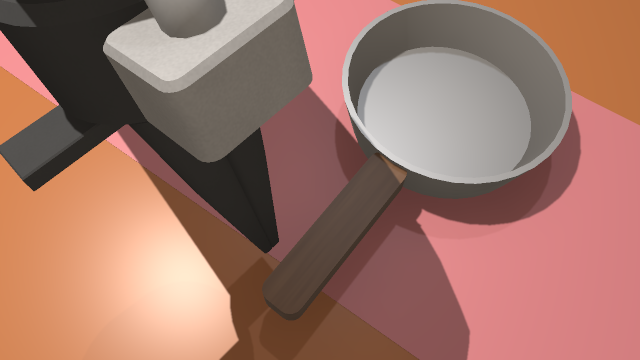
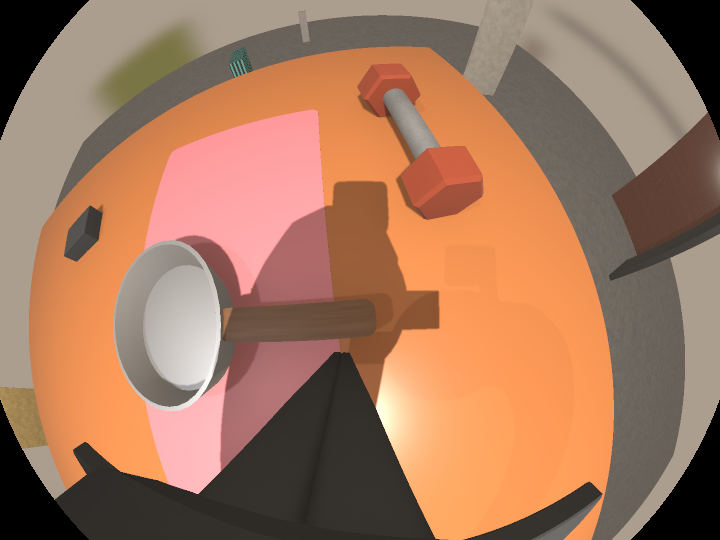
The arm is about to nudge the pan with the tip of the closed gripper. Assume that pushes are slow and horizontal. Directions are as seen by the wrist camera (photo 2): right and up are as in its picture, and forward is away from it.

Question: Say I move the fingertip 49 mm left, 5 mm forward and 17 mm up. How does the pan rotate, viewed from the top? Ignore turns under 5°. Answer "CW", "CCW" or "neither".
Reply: CCW

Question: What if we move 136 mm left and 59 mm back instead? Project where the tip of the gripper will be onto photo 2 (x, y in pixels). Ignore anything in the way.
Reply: (105, 358)

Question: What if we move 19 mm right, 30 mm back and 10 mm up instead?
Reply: (379, 362)

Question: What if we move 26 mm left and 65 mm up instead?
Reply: (296, 245)

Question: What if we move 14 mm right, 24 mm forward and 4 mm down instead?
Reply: (365, 351)
